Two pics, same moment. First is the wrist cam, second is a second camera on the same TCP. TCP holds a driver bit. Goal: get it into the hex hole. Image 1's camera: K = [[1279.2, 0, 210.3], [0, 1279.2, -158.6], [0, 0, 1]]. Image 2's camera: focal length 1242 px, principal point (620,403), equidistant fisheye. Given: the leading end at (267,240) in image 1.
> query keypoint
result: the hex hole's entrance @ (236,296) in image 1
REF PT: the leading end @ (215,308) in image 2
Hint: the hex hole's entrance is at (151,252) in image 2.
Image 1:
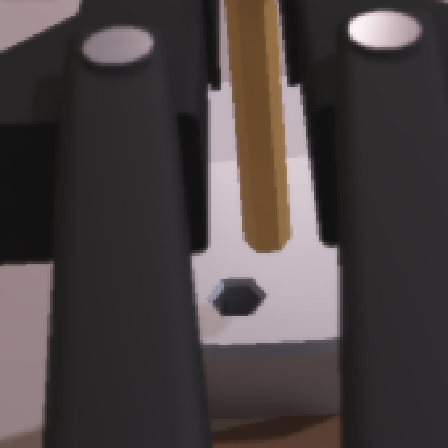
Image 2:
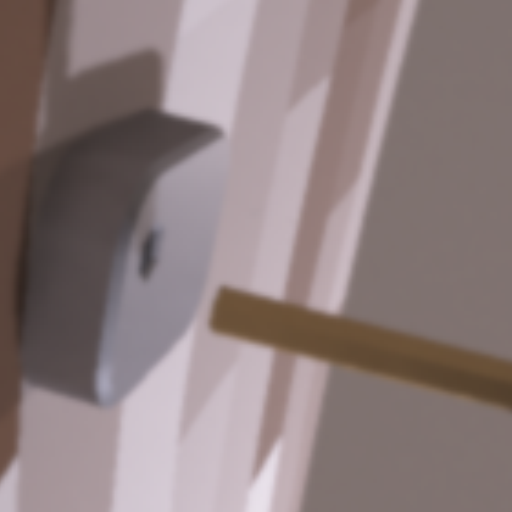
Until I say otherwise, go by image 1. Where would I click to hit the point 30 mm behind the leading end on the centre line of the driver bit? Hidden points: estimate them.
(251,14)

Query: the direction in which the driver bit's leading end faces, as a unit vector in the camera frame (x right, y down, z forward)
[0.08, 0.93, 0.36]

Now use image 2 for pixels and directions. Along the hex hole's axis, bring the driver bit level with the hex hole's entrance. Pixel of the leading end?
(144,288)

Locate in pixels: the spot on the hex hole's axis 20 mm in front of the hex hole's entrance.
(327,301)

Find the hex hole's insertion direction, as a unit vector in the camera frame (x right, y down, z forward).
[-0.96, -0.27, -0.11]

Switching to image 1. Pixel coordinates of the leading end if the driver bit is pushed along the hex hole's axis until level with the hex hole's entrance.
(271,296)

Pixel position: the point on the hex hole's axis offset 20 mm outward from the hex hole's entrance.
(226,158)

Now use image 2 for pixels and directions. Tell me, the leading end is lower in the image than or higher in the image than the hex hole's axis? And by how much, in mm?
Lower, 3.9 mm
